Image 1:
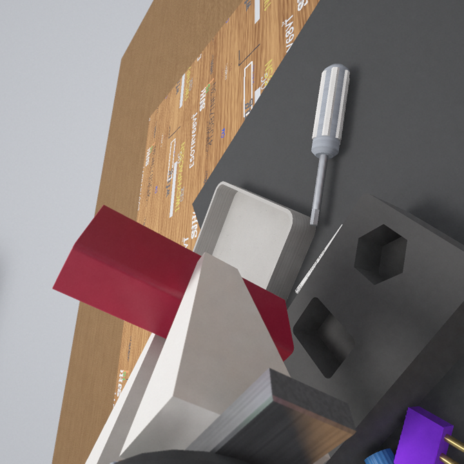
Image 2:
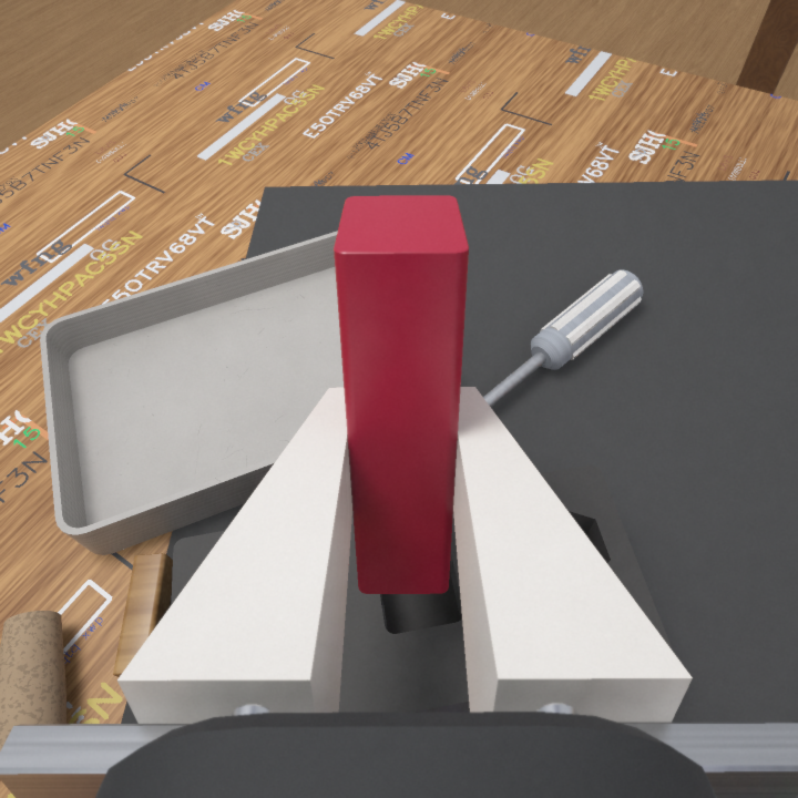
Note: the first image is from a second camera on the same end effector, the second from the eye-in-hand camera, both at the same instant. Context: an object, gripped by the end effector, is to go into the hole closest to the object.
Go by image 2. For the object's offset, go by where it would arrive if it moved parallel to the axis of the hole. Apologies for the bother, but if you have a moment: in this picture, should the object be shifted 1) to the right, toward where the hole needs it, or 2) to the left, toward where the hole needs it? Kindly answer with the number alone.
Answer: 1

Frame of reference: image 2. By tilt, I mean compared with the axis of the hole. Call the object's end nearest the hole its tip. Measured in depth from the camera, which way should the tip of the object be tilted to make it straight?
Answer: Away from the camera

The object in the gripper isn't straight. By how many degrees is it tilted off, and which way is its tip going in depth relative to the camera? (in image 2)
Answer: 21°, tip toward the camera

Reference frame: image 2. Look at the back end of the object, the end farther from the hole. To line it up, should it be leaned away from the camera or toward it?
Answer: Toward it

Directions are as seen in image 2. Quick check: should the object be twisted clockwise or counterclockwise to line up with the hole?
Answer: counterclockwise

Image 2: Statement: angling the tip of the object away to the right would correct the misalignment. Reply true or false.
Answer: true

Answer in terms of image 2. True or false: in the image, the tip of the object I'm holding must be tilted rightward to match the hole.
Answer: True

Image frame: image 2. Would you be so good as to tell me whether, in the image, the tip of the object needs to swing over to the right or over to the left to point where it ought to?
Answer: It needs to swing 5° over to the right.

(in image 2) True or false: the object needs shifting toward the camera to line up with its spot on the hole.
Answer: False

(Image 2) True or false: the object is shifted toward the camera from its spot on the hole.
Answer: True
